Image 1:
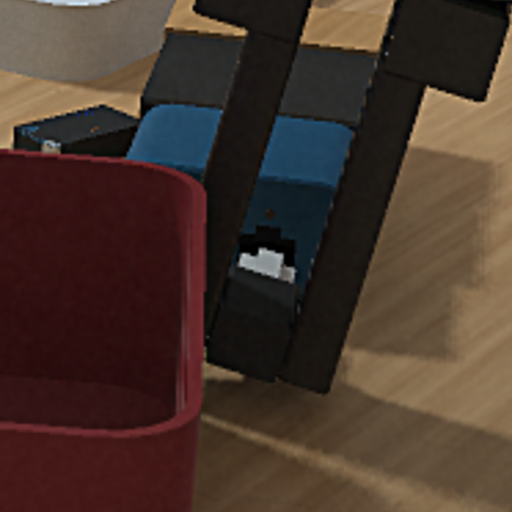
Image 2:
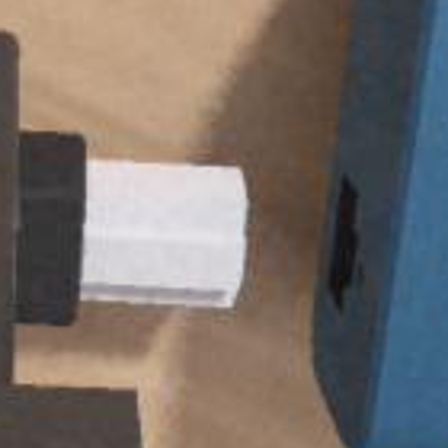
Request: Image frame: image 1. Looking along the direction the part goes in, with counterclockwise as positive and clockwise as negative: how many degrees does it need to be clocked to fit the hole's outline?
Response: 11.3°

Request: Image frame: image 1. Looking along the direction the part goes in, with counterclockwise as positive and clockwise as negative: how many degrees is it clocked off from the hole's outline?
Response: -11.3°

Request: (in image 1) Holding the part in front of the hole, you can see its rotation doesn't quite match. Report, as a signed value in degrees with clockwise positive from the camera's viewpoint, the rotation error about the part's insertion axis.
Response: +11.3 degrees

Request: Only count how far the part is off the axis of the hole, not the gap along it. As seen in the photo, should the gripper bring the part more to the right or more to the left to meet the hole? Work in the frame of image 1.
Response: It should bring it more to the left.

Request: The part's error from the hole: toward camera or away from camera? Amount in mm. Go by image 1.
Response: Away from camera, 1 mm.

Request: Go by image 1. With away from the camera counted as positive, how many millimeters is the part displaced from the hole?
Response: 1 mm
